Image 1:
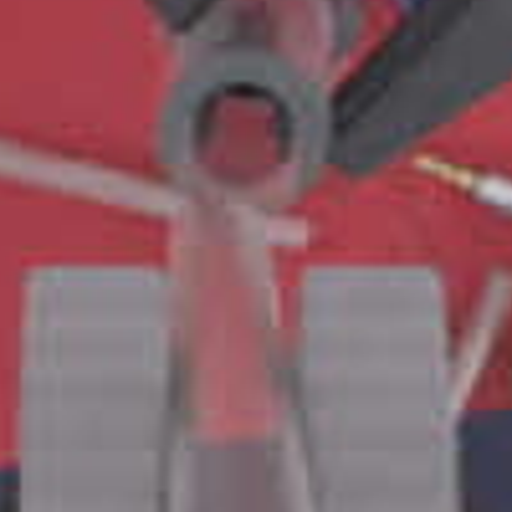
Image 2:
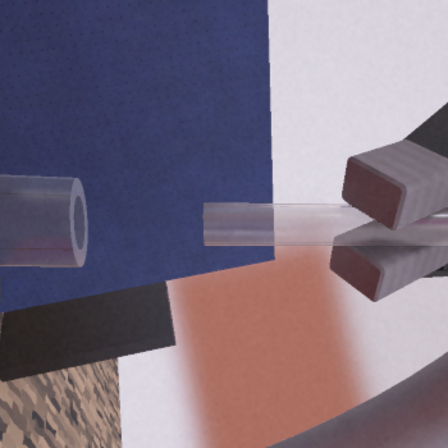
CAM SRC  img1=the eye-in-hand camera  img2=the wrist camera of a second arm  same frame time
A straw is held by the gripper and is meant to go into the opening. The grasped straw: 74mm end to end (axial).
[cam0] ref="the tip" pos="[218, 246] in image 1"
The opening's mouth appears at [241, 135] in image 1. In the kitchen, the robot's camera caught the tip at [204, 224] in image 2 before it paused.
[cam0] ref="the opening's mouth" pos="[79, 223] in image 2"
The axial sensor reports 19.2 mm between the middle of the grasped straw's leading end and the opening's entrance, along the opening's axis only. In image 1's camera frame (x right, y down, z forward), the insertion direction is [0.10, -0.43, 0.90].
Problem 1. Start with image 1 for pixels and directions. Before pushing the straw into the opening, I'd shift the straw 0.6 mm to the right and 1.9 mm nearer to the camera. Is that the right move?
Not yet. Tilt the straw's back end 4° to the left and 5° further from the camera, pivoting on its tip. Then make that move, and slide it straight in.
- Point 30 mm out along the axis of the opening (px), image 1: [223, 281]
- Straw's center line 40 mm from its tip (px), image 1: [237, 472]
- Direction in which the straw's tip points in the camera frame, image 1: [0.03, -0.36, 0.93]
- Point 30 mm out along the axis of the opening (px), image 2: [270, 227]
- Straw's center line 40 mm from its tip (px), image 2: [437, 225]
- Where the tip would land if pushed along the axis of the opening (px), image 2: [82, 221]
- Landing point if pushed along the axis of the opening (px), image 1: [230, 157]
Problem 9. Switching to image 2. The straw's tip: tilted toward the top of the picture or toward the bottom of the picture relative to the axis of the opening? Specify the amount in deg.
Down, 1°
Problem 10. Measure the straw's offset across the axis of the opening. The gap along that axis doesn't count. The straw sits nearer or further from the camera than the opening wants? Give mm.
Further, 2.0 mm.
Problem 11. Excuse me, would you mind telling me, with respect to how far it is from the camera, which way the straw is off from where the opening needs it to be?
Too far from the camera
